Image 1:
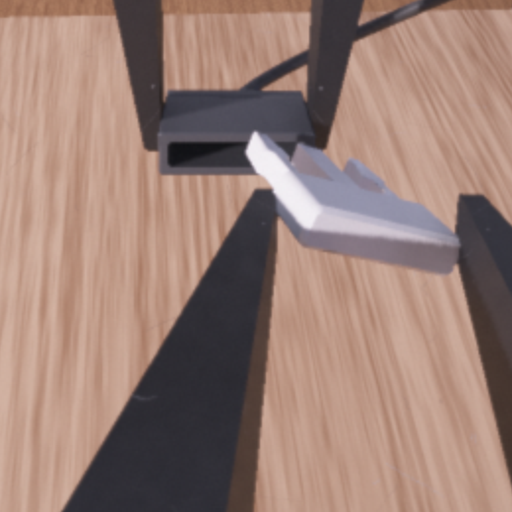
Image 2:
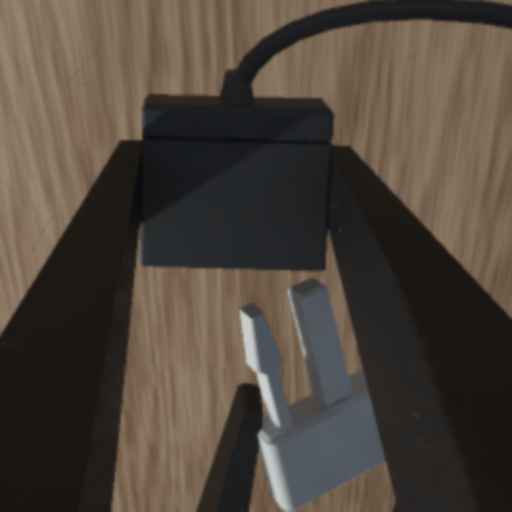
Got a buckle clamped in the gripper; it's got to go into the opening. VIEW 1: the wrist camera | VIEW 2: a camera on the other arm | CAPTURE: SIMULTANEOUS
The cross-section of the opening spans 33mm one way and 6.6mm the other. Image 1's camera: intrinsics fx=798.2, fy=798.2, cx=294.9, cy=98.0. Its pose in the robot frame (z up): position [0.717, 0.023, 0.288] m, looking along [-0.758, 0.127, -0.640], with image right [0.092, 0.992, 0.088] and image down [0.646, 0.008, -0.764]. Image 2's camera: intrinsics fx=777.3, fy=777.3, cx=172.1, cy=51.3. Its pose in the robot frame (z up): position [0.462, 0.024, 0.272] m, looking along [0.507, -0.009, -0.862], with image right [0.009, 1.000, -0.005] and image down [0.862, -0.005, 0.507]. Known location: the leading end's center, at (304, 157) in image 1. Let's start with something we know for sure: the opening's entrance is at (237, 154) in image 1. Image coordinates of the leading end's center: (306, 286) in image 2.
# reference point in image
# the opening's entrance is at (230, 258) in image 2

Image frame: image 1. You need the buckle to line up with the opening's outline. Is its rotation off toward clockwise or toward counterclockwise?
It's off toward clockwise.
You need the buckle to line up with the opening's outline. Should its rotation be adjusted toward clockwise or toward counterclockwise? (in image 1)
It should be adjusted toward counterclockwise.
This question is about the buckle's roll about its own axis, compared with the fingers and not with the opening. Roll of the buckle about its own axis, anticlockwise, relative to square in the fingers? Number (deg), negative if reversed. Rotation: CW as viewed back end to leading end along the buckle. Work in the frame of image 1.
-23
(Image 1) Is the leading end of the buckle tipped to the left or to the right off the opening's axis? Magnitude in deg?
left, 16°
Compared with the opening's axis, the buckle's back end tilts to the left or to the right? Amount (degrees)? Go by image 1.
right, 16°
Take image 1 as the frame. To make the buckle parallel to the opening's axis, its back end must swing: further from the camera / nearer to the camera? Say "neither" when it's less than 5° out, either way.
neither
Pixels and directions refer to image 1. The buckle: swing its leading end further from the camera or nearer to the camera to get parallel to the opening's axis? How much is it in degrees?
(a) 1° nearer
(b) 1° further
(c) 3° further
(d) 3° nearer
c
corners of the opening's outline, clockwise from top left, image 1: (167, 141), (306, 142), (305, 167), (167, 167)
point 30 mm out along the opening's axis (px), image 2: (226, 391)
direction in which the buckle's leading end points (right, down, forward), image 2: [-0.25, -0.95, -0.16]
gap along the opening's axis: 5 mm
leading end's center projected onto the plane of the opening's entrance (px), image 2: (307, 263)
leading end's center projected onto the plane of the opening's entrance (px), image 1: (302, 149)
